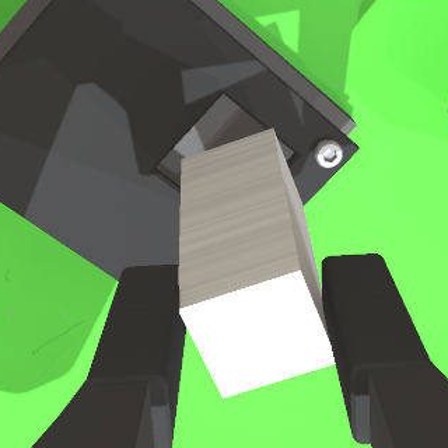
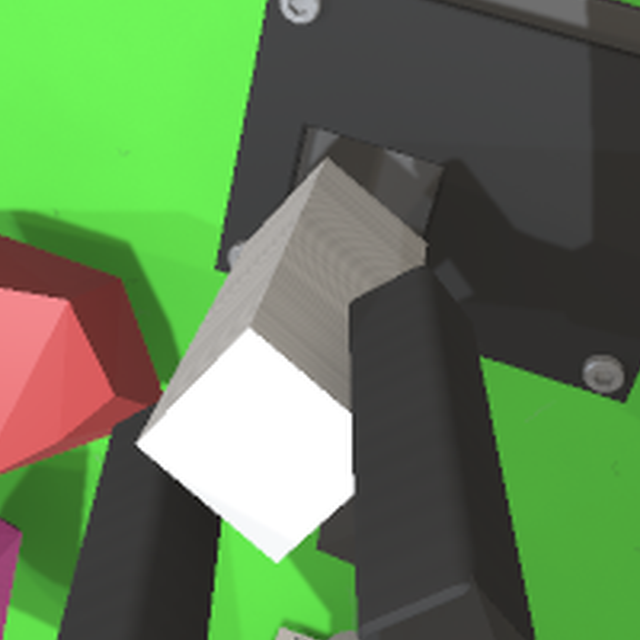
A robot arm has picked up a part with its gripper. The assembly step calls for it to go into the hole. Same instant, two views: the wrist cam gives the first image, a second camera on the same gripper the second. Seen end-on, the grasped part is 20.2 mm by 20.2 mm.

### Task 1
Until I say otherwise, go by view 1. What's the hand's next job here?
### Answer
Swing the part's rear end 8° to the right and 2° toward the viewer, pivoting on its tip. Roll it 26° anticlockwise, as seen from its rear end. Shift the part 1.7 mm to the left and 1.0 mm toward the viewer. Then slide it straight in.
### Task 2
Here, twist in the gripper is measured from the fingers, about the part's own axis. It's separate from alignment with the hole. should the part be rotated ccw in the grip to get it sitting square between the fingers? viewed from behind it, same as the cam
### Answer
no
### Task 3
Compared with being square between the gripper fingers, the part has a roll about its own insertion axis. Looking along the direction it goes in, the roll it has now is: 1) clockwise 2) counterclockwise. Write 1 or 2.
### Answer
2
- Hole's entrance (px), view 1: (226, 163)
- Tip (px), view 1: (243, 183)
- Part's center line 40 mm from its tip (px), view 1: (256, 303)
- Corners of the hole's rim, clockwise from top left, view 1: (223, 94), (297, 155), (229, 226), (154, 170)
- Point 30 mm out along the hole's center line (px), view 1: (251, 226)
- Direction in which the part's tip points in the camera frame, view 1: [-0.05, -0.46, 0.88]
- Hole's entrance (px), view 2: (358, 206)
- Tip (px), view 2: (334, 243)
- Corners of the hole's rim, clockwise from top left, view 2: (306, 127), (443, 169), (409, 282), (280, 241)
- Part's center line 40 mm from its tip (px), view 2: (280, 400)
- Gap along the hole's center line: 10.1 mm
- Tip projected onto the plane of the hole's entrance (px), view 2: (347, 209)
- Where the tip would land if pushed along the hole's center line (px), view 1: (235, 163)
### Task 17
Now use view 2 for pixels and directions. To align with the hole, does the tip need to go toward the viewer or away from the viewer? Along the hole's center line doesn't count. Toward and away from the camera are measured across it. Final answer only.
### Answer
Toward
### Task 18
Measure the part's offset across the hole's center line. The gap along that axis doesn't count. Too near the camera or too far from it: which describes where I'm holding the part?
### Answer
Too far from it.
